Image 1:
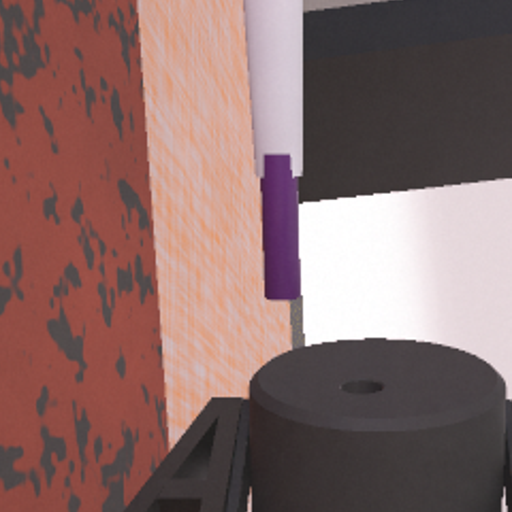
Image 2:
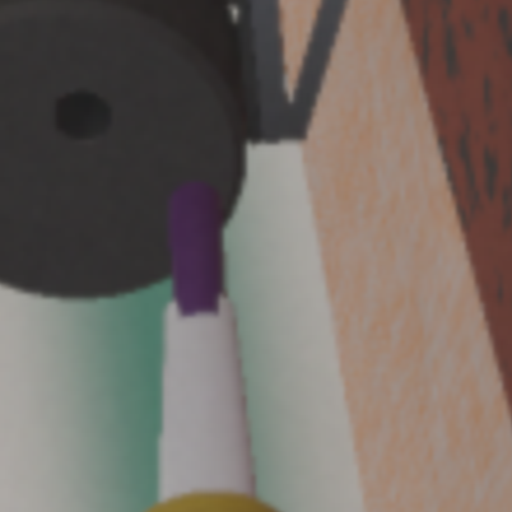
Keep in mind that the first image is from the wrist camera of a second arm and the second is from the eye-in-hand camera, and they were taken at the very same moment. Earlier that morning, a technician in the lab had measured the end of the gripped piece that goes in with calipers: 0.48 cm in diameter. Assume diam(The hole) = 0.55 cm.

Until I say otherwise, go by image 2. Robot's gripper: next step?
Swing the gripped piece's tail end 3° closer to the camera, pivoting on its tip. Move the gripped piece 11 mm left and 2 mm closer to the camera. Then push it straight in.
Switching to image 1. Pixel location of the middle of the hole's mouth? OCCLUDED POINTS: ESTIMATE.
[361, 385]
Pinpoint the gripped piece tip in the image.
[283, 297]
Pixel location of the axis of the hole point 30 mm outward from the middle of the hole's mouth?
[362, 157]
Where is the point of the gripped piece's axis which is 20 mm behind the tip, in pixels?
[278, 145]
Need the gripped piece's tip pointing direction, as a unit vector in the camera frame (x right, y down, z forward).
[0.02, 0.99, 0.14]
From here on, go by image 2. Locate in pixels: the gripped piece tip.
[195, 201]
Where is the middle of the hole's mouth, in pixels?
[83, 117]
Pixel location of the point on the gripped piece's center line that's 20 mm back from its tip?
[201, 339]
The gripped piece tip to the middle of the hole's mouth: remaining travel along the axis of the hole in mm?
11 mm
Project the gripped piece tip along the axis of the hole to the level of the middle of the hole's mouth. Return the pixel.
[196, 139]
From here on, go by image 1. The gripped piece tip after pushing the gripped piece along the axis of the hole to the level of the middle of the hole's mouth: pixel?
[284, 376]
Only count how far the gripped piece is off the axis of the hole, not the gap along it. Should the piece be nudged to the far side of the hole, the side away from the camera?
No
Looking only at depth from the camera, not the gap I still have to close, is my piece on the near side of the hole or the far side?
It's on the far side.
